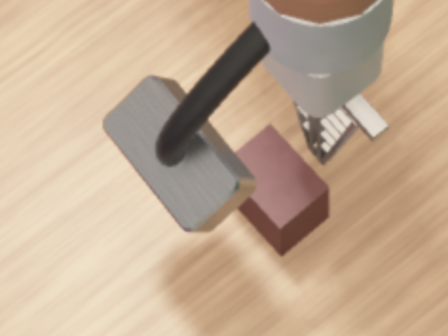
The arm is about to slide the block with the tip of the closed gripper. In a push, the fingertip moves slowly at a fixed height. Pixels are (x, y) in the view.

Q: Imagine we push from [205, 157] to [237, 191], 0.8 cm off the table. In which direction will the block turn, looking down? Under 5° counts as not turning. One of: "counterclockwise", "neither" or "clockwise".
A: counterclockwise
